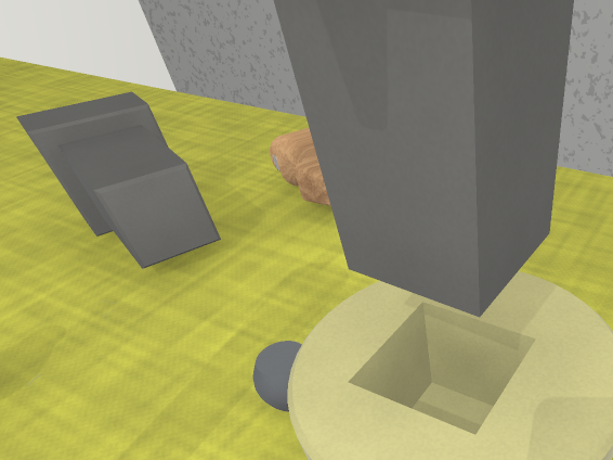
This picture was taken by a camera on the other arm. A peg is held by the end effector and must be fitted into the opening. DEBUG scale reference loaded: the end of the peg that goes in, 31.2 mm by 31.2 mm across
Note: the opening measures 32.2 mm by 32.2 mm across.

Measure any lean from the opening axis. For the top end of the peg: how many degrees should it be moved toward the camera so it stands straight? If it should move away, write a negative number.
-2°
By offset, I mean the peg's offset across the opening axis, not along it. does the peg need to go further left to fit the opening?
yes
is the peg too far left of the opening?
no
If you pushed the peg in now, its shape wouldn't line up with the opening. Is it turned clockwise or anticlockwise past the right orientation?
It's turned clockwise past it.
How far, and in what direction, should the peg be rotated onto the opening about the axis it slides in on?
3 degrees counterclockwise
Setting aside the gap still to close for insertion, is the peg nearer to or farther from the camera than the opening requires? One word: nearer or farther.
farther
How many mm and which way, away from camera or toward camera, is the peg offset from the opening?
10.4 mm away from the camera.
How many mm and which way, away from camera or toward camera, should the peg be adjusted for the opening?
10.4 mm toward the camera.
